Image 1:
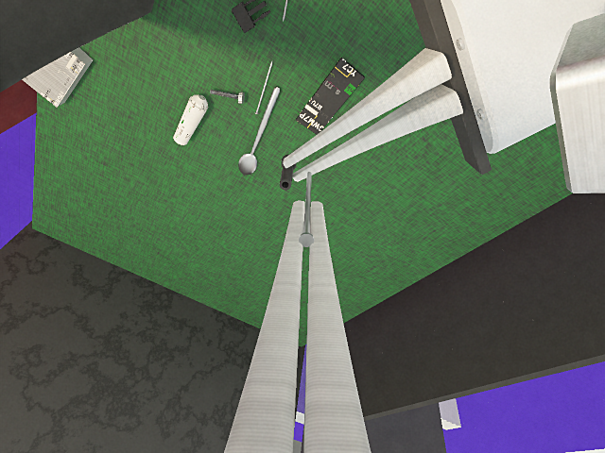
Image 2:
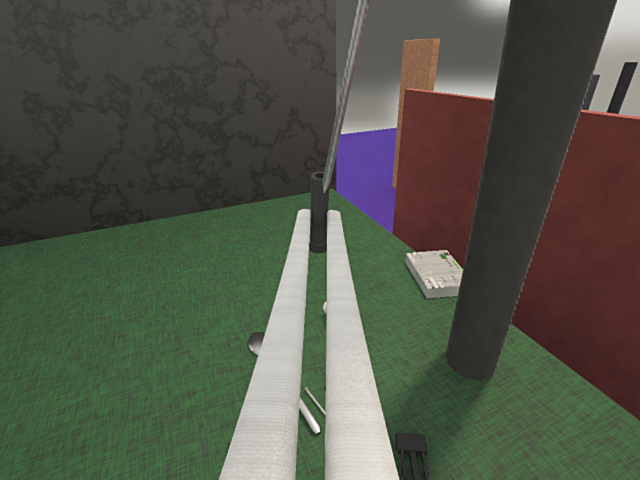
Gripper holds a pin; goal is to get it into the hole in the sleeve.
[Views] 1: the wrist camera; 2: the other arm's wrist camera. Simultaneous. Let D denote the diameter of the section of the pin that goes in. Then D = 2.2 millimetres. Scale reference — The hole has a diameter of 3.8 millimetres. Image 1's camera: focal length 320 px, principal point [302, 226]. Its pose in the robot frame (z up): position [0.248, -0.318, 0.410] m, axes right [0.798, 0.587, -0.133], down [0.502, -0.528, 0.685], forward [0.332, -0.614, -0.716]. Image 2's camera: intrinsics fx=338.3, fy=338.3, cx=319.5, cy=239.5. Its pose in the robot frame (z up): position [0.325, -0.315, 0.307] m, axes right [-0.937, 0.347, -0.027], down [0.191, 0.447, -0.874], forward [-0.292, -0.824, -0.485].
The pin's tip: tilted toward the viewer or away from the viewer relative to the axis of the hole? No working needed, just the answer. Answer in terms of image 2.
Away

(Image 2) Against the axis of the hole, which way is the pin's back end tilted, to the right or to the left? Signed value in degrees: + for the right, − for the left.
8

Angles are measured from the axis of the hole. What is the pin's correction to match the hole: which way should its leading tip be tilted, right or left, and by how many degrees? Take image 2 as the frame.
Right, 8 degrees

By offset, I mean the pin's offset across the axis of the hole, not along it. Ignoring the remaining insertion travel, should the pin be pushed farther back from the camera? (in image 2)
Yes.

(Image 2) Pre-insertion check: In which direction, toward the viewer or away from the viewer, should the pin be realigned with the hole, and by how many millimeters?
Away from the viewer, 16.1 mm
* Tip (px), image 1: [309, 171]
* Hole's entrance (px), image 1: [285, 184]
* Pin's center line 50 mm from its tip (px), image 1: [307, 211]
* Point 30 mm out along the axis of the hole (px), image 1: [280, 215]
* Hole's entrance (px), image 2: [320, 175]
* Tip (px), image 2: [324, 192]
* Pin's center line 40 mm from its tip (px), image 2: [355, 40]
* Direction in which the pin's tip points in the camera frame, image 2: [-0.16, 0.72, 0.67]
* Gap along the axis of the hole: 2.9 mm
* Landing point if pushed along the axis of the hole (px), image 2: [323, 200]
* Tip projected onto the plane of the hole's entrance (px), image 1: [309, 169]
